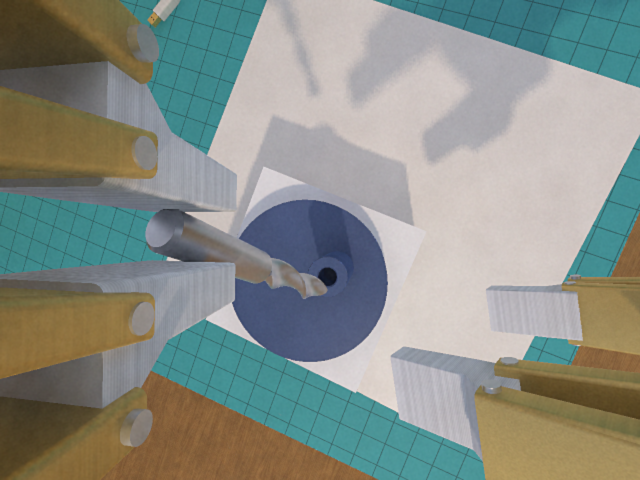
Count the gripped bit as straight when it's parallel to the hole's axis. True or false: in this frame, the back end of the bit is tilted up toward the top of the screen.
True
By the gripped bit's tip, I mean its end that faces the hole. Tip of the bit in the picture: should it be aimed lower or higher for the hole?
higher
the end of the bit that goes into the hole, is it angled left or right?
right
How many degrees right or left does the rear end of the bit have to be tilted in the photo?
12.3° right.
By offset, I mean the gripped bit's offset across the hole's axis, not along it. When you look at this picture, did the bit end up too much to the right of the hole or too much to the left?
right
